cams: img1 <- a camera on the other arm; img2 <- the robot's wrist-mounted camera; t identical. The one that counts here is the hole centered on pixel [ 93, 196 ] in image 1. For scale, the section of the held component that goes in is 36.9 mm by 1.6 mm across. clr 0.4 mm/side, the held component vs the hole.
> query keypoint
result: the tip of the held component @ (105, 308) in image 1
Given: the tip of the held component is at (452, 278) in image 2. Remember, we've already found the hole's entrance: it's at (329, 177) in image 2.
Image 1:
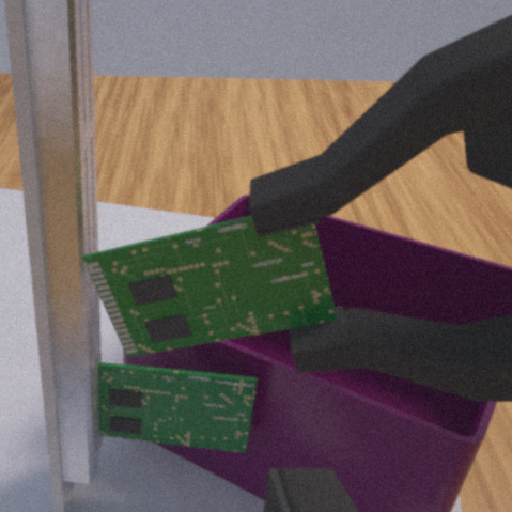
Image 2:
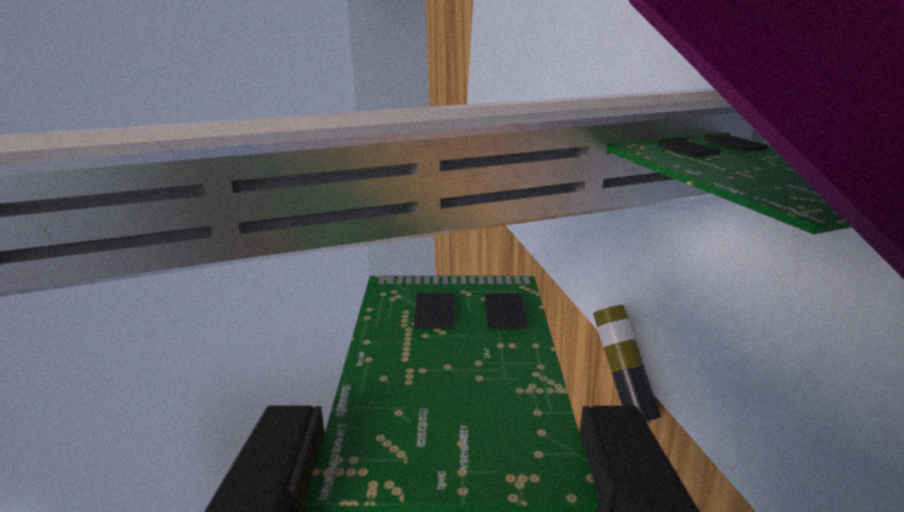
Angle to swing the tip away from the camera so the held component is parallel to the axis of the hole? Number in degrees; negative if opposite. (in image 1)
-11.7
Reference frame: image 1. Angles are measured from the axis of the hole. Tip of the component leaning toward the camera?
No
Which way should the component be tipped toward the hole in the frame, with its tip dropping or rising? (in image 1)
rising
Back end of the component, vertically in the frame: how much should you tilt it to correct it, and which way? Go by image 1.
16.5°, down
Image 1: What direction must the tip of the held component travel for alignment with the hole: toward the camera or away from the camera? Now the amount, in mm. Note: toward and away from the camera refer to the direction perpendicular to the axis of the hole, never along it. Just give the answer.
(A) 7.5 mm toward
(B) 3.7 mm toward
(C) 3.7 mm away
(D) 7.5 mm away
D
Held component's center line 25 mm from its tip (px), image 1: (187, 291)
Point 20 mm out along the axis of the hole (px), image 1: (158, 200)
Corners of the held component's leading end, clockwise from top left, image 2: (369, 275), (534, 275), (533, 281), (370, 281)
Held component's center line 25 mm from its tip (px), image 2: (452, 341)
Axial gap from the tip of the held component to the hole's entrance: 7.6 mm
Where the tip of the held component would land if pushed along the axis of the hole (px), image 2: (440, 265)
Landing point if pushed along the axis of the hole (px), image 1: (80, 306)
